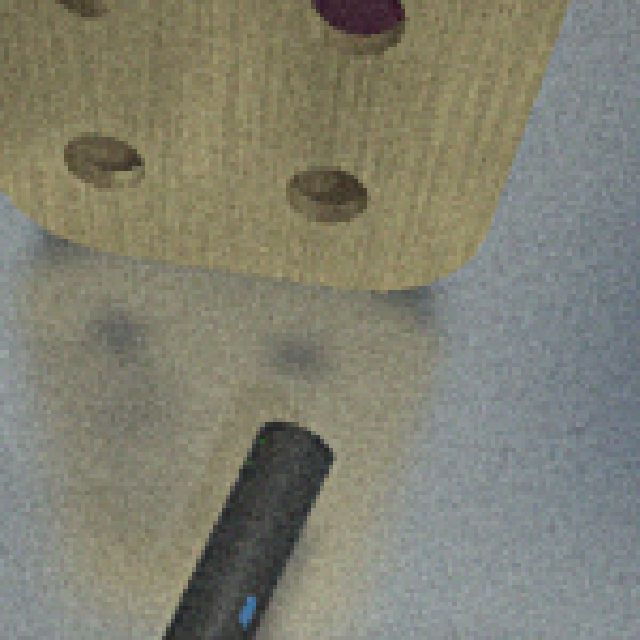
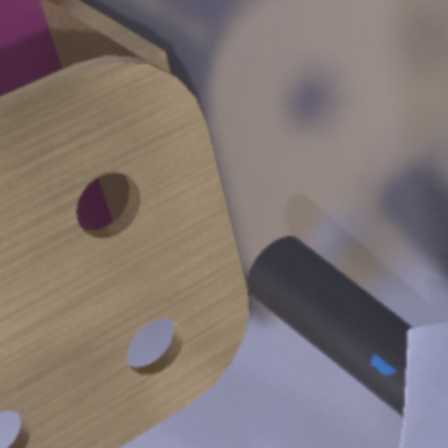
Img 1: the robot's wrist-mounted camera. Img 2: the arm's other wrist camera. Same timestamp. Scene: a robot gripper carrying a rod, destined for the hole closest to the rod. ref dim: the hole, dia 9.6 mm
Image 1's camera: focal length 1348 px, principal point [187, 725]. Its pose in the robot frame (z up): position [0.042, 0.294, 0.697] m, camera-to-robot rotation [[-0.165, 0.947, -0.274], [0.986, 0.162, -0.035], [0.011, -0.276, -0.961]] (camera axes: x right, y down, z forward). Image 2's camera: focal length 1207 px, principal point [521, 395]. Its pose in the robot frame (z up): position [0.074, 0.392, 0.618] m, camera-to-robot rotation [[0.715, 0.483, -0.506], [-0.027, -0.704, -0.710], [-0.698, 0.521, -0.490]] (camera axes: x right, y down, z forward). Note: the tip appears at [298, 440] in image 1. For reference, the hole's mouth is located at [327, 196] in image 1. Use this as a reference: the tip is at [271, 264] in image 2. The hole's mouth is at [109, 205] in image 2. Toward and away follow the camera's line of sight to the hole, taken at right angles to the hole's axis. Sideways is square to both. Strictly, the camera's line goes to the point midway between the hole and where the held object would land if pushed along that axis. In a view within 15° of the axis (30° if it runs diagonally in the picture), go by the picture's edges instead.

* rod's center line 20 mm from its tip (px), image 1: [227, 595]
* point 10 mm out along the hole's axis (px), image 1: [315, 270]
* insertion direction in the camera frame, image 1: [0.17, -0.95, 0.27]
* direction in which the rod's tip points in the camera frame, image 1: [0.41, -0.90, 0.15]
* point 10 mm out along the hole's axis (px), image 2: [150, 236]
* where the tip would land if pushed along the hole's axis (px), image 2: [146, 177]
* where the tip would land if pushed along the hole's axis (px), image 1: [332, 232]
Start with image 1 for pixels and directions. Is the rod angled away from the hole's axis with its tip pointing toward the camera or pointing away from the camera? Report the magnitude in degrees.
toward, 6°
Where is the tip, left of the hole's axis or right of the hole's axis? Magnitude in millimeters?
right, 1.3 mm
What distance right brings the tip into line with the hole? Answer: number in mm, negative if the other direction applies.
-1.3
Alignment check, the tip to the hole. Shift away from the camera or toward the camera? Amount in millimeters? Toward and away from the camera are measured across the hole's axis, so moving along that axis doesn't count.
toward, 6.4 mm
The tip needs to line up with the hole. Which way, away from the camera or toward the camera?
toward
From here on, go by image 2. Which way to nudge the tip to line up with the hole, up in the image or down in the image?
down
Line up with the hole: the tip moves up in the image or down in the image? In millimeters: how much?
down, 6.2 mm
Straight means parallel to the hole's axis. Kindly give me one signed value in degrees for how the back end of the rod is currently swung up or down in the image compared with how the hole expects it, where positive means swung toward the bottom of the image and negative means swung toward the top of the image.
+2°
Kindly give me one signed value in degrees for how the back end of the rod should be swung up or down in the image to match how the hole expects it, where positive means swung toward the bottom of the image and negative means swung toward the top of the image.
-2°
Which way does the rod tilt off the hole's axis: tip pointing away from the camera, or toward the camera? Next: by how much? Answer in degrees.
toward, 16°
